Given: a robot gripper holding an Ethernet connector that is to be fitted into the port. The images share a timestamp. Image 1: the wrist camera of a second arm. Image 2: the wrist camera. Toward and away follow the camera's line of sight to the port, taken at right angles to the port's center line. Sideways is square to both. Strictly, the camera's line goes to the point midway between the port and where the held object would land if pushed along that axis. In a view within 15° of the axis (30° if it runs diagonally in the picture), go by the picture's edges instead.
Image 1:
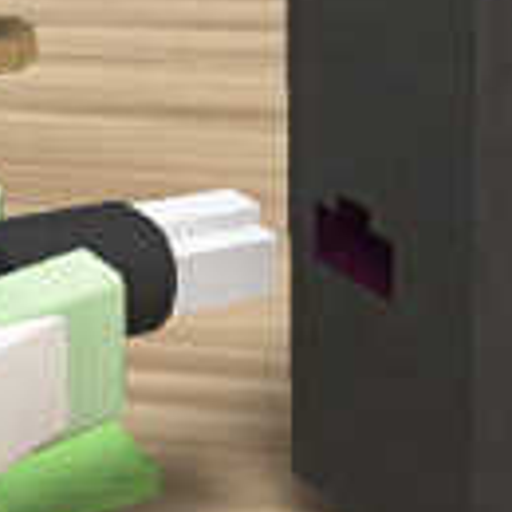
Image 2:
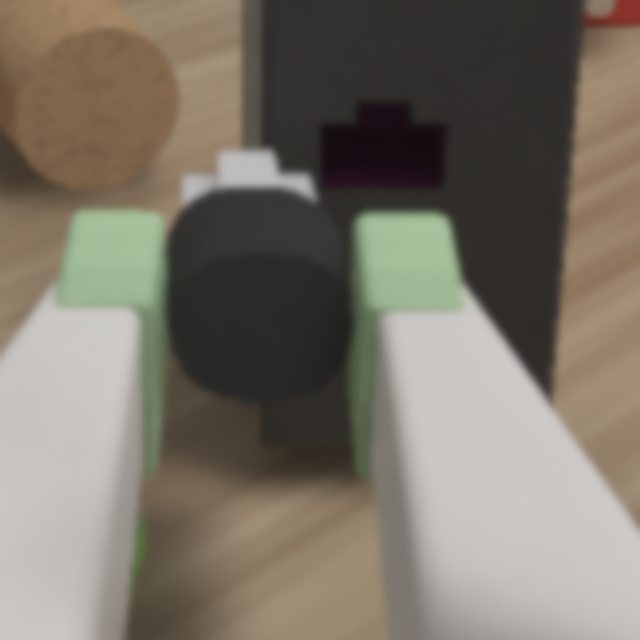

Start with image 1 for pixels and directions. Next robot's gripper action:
Swing the Ethernet connector's back end 7° down in the image and 8° away from the camera, pivoting on its tip. Move the Ethernet connector 4.8 mm down in the image and 12.6 mm toward the camera. Then guide it straight in.
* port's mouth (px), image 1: [353, 250]
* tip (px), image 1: [240, 244]
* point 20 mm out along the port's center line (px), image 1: [202, 309]
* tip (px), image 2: [244, 208]
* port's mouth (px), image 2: [383, 155]
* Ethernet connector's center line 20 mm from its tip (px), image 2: [253, 271]
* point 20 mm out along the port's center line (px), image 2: [397, 250]
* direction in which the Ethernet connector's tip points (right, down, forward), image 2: [-0.03, -0.27, 0.96]
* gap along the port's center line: 4.8 mm
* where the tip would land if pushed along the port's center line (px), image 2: [245, 187]
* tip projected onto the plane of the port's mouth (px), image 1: [274, 232]

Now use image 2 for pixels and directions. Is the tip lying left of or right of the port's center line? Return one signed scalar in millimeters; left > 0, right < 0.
13.3

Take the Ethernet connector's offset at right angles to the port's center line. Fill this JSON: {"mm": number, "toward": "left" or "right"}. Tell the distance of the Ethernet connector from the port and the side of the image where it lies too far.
{"mm": 13.3, "toward": "left"}

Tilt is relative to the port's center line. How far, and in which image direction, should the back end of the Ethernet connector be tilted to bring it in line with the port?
3° to the left

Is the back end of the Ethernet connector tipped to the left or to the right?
right
